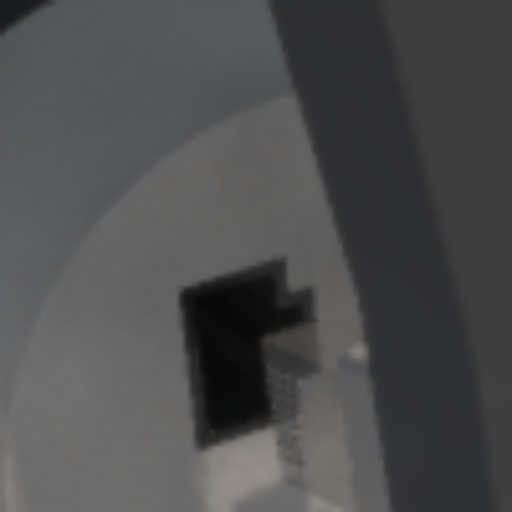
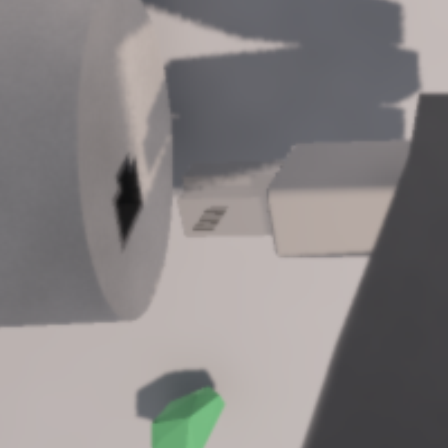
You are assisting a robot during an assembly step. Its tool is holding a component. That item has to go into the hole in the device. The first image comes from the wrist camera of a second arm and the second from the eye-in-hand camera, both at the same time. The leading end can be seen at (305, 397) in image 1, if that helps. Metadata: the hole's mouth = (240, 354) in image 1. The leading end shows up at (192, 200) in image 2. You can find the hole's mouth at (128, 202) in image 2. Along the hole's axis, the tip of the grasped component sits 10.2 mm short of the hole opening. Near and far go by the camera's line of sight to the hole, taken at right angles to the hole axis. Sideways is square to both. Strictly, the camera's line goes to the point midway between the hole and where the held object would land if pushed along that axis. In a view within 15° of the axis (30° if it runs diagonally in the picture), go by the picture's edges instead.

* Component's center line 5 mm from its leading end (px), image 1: (340, 413)
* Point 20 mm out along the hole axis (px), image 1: (366, 459)
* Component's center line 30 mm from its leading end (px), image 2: (379, 196)
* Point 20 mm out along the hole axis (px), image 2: (256, 197)
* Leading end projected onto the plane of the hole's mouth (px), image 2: (127, 203)
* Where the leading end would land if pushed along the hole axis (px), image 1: (243, 345)

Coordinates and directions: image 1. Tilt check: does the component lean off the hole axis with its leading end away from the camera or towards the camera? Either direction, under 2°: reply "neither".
Away

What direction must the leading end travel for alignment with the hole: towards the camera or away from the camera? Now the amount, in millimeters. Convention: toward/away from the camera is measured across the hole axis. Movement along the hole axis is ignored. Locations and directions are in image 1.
Away, 0.4 mm

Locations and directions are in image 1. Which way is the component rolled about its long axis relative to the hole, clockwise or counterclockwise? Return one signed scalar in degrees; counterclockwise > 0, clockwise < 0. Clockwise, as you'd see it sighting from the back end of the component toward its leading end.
-2

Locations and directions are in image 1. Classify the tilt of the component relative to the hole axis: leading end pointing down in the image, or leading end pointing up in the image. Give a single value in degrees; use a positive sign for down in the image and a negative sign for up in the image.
9

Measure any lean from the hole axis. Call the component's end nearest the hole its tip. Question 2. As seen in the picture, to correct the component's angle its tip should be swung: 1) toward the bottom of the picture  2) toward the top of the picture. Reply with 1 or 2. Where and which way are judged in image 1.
2

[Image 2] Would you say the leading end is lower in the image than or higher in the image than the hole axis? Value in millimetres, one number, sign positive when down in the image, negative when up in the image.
0.1
